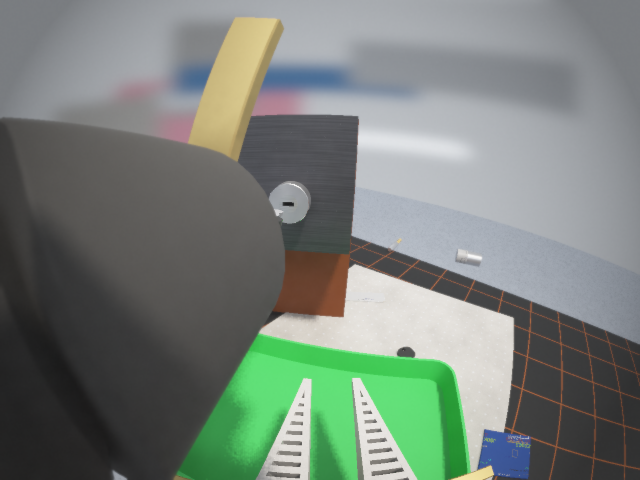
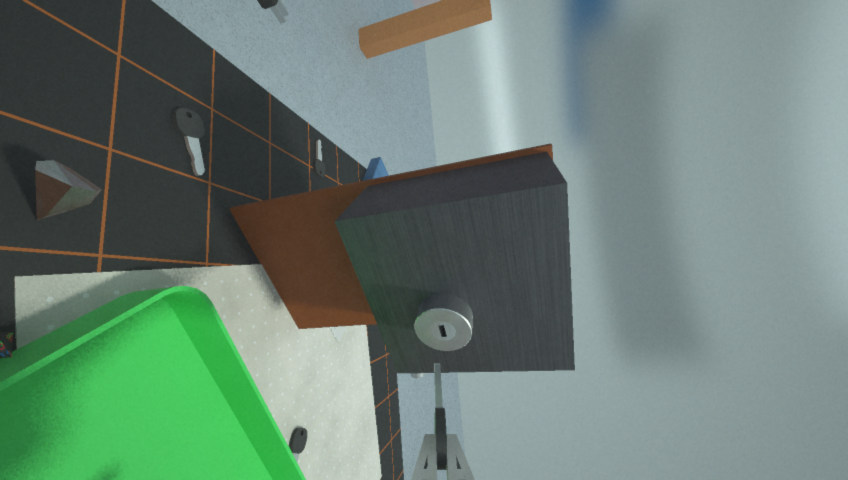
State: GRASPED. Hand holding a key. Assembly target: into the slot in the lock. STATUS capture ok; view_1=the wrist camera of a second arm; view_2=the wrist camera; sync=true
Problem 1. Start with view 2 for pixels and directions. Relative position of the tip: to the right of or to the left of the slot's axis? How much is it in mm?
0.0 mm
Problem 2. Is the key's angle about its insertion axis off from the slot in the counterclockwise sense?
No.
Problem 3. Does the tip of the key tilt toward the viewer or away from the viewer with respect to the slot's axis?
Away
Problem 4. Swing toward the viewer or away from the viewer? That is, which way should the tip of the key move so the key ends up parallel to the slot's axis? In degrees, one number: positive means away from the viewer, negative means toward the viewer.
-4
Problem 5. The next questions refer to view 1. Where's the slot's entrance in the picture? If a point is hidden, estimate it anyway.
(288, 204)
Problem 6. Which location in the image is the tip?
(280, 212)
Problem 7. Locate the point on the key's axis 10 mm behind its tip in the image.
(276, 214)
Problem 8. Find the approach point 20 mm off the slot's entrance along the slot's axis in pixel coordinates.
(281, 211)
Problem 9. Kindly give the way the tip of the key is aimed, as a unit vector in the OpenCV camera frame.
[0.10, -0.21, 0.97]
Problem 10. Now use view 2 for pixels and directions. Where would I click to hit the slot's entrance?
(442, 331)
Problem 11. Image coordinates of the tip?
(437, 365)
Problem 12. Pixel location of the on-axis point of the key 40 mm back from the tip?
(441, 455)
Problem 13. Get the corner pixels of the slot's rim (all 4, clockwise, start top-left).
(438, 325), (443, 325), (447, 336), (441, 336)
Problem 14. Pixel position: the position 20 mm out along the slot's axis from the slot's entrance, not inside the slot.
(437, 362)
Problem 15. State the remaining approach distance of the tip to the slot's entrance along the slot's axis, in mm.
21.9 mm
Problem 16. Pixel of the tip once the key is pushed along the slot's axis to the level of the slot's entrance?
(442, 330)
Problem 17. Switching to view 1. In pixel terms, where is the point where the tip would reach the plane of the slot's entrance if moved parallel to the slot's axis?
(288, 204)
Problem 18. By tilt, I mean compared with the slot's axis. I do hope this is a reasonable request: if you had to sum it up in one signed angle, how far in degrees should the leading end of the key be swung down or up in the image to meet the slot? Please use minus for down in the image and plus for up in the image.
+10°
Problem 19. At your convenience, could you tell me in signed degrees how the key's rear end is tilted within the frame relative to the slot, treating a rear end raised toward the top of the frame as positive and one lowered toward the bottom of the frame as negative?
+10°
